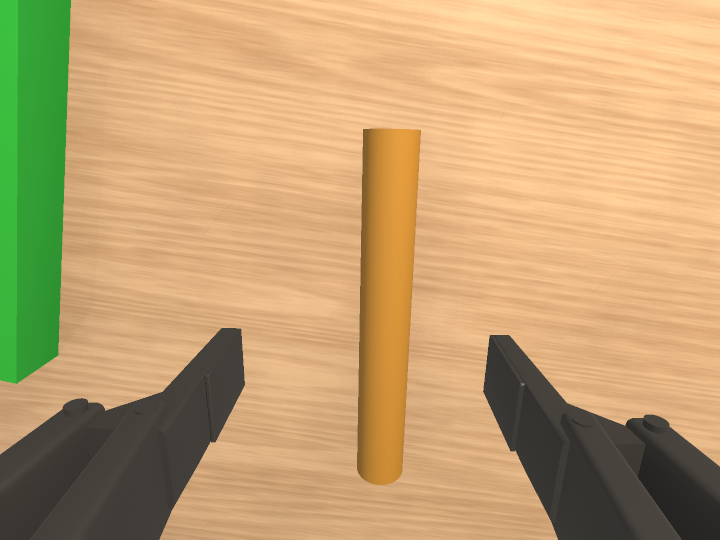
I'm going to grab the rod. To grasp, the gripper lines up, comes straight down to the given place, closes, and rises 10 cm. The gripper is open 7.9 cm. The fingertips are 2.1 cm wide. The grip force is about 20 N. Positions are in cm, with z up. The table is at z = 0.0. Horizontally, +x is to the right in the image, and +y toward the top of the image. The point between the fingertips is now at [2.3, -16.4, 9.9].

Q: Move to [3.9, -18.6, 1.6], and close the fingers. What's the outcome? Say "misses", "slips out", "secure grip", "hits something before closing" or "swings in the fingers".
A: secure grip

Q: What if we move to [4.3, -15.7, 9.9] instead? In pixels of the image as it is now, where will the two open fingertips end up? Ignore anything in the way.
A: [303, 338] and [551, 345]

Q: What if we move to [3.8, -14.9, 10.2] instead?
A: [283, 318] and [541, 325]
